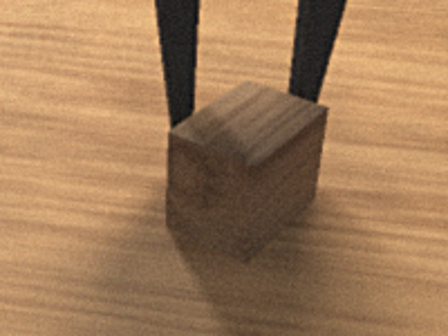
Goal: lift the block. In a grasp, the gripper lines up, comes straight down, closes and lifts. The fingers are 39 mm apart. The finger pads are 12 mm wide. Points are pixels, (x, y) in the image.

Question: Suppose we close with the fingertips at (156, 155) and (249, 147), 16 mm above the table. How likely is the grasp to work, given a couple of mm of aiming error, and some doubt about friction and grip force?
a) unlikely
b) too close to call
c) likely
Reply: a
